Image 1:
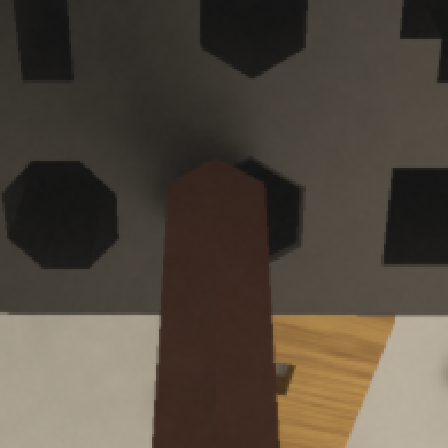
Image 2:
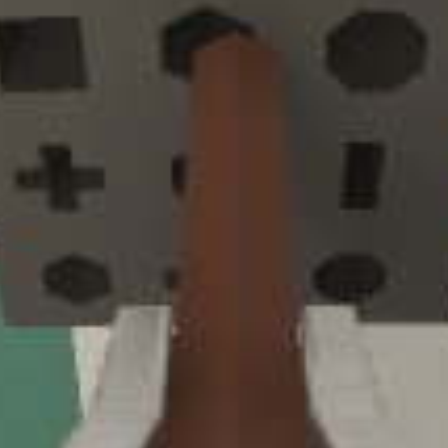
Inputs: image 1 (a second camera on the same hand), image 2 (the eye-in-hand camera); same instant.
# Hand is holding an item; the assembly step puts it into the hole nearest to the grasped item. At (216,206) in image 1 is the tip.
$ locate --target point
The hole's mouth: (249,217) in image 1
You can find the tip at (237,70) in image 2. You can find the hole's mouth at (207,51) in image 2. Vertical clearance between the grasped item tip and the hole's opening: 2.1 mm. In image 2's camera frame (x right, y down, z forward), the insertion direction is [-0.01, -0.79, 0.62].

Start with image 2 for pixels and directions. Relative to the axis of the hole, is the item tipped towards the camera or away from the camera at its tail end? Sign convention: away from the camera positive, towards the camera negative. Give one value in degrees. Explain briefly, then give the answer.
If it were straight, the item would be seen about 36° from end-on
It's seen about 30° from end-on
Its tail end leans 36 - 30 = 6° towards the camera, so its tip points away from the camera
So: -6

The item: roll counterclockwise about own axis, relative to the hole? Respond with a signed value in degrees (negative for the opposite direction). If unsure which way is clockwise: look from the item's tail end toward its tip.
0

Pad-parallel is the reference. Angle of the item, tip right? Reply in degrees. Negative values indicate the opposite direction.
0

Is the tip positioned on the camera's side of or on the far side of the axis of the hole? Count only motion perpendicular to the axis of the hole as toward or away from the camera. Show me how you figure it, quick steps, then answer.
Image 2: tip at (237,70), hole at (207,51)
Image 1: tip at (216,206), hole at (249,217)
Let g be the gap along the axis, d the offset away from image 2's camera, and s the offset to the right in image 2
s ≈ 5.2 mm
In image 2 it looks 3.2 mm out along the axis: 0.57 g + 0.82 d - 0.02 s = 3.2
In image 1 it looks -1.8 mm out along the axis: 0.41 g - 0.91 d - 0.07 s = -1.8
Solving: g = 2.1 mm, d = 2.5 mm
So: Far side
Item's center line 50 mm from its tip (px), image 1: (215,419)
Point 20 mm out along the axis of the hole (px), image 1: (251,277)
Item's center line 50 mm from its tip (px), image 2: (236,258)
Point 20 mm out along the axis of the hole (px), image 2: (204,122)
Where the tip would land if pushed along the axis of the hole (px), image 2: (236,63)
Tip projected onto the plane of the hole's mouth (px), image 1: (216,200)

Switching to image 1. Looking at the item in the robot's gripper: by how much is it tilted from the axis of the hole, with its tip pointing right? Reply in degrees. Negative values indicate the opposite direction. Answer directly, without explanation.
0
